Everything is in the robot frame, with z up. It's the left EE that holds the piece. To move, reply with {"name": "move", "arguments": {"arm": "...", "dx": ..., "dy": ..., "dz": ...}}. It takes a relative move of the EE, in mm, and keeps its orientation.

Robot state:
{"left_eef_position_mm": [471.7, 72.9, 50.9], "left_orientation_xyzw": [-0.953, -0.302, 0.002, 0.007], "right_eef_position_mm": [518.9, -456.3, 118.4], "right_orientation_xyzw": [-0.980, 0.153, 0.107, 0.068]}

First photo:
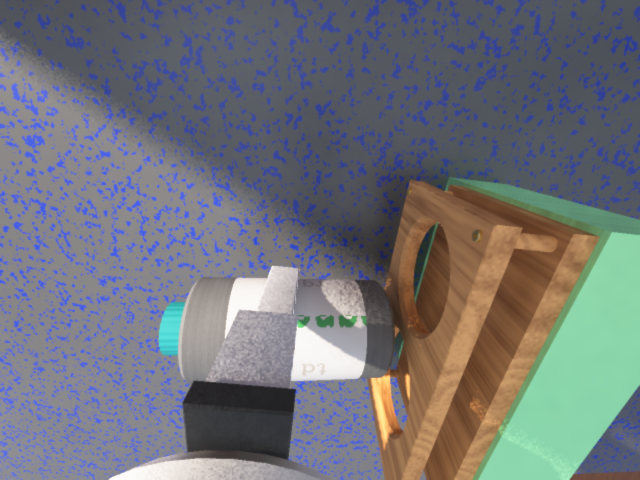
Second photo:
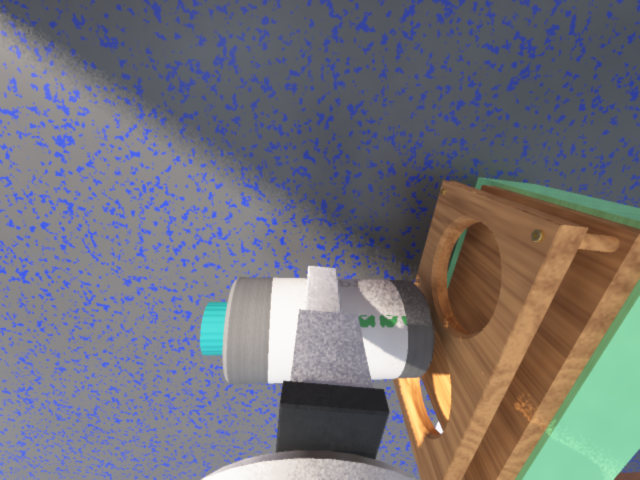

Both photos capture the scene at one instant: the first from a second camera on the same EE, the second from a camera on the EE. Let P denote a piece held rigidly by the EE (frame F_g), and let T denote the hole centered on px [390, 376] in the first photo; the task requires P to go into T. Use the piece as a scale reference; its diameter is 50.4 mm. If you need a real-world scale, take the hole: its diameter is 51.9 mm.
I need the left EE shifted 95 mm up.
{"name": "move", "arguments": {"arm": "left", "dx": 0.0, "dy": 0.0, "dz": 95.0}}
